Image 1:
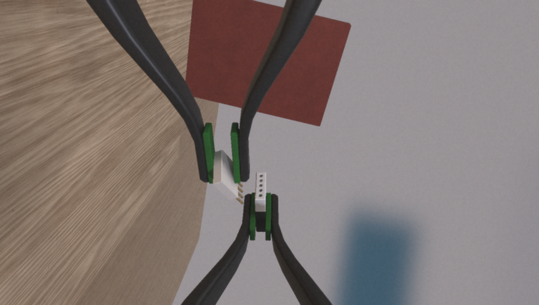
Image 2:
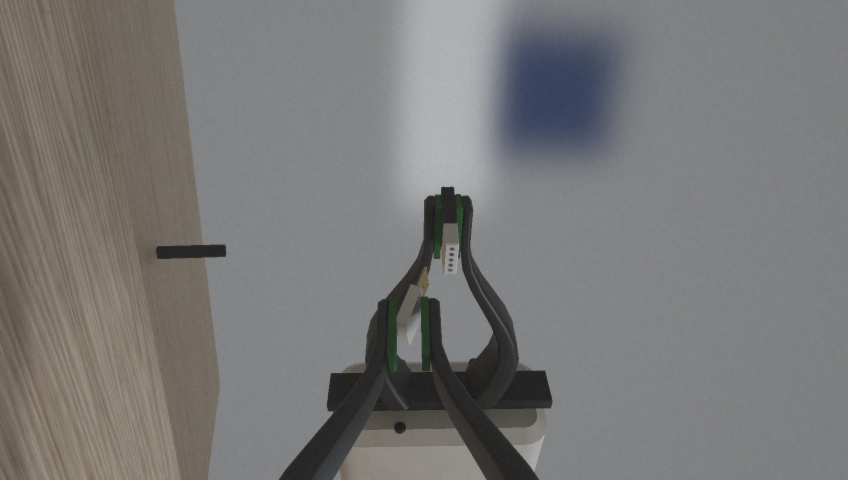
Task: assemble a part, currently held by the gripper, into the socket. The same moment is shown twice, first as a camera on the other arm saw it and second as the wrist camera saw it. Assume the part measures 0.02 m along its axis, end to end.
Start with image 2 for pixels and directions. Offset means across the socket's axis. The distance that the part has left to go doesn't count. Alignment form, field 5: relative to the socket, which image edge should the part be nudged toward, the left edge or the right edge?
Right edge
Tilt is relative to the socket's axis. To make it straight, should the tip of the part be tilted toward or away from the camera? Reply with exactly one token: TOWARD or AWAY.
AWAY
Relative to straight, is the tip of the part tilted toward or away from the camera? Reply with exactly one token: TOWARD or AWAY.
TOWARD
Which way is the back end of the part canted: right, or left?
It's canted left.
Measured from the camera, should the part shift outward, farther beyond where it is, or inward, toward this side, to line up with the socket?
Inward
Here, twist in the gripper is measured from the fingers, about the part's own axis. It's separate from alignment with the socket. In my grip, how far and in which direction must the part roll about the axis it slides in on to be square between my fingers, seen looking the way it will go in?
4° clockwise
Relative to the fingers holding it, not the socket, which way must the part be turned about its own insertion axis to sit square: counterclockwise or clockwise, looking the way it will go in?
Clockwise
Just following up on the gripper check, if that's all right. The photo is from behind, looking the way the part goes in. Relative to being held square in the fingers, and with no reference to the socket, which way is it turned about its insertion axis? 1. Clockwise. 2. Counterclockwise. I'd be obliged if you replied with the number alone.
2
